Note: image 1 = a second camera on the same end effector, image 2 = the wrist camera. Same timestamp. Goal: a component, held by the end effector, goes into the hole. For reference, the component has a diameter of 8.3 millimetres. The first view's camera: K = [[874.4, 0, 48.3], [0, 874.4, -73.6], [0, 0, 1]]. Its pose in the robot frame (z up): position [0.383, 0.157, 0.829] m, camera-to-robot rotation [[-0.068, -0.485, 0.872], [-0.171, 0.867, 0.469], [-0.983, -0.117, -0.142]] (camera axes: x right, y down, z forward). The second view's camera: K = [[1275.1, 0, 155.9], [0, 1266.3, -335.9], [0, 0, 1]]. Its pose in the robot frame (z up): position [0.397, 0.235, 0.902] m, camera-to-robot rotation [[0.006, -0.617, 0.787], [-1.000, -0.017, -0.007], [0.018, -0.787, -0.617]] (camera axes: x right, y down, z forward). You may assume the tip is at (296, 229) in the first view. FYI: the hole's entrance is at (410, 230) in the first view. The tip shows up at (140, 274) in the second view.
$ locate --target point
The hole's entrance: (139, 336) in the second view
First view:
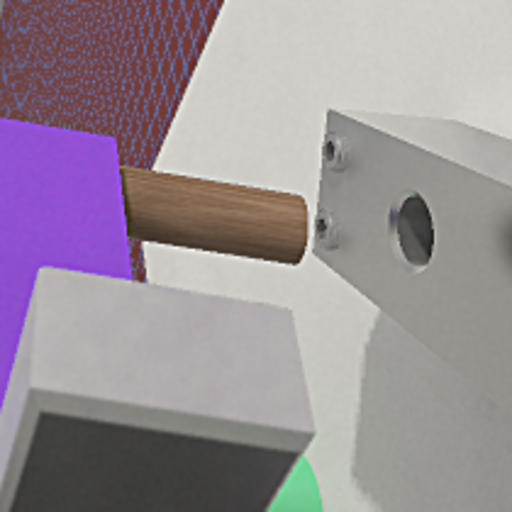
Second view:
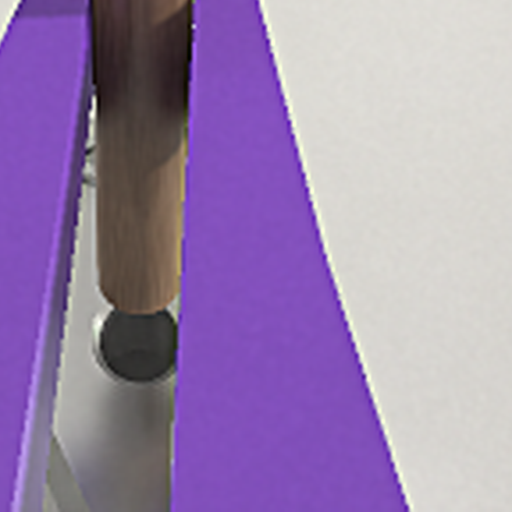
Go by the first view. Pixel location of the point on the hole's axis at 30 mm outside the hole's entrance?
(181, 213)

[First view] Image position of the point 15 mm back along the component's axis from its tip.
(176, 210)

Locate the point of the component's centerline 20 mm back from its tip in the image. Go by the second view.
(141, 137)

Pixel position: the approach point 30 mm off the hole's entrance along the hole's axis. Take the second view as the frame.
(143, 184)

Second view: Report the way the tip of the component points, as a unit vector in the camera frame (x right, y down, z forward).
[-0.01, 0.86, 0.52]

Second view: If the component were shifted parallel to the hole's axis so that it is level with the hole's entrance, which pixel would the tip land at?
(138, 346)

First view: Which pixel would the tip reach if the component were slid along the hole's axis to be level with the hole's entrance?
(413, 238)

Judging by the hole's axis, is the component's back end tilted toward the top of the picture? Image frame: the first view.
Yes

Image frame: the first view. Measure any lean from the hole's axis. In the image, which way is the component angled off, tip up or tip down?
Tip down

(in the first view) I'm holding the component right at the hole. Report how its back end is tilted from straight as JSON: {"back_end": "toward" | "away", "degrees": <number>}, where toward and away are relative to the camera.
{"back_end": "away", "degrees": 5}

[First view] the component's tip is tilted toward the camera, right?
yes

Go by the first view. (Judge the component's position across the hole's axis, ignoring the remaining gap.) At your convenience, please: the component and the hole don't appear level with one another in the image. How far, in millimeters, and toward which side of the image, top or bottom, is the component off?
Toward the bottom, 1 mm

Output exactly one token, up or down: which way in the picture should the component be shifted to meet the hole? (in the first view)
up

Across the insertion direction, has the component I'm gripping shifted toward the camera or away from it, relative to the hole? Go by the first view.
It has shifted toward the camera.

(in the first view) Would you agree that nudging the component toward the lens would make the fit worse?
Yes

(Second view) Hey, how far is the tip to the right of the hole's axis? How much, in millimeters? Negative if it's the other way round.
0

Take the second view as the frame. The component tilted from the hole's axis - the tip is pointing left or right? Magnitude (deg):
0°
